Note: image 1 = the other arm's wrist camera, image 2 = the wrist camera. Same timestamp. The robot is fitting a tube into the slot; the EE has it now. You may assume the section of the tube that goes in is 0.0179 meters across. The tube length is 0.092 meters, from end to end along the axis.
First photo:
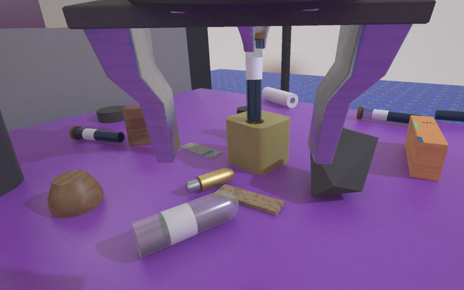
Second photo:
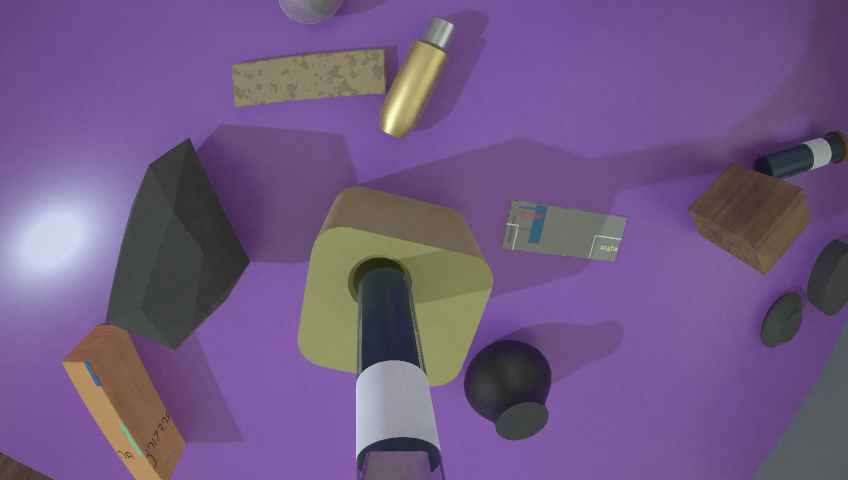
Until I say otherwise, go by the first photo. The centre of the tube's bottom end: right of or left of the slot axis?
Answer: left
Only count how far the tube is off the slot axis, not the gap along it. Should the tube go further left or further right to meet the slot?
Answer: right
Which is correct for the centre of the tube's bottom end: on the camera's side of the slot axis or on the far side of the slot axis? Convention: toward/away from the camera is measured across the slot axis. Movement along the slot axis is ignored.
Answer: far side
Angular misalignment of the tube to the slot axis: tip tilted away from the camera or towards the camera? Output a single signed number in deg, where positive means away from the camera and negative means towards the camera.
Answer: -6.0
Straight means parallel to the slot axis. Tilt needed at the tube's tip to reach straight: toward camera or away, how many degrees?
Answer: Away, 6.0°
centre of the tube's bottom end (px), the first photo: (254, 119)
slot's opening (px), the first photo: (254, 121)
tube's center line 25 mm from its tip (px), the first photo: (254, 98)
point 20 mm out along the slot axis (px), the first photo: (254, 104)
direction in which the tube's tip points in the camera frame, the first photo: [0.03, 0.96, 0.28]
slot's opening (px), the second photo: (379, 284)
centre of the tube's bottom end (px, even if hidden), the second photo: (384, 288)
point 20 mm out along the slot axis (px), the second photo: (378, 314)
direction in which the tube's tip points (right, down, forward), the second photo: [-0.11, -0.43, 0.89]
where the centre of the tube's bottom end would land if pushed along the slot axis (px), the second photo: (384, 287)
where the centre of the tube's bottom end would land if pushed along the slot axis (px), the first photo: (254, 120)
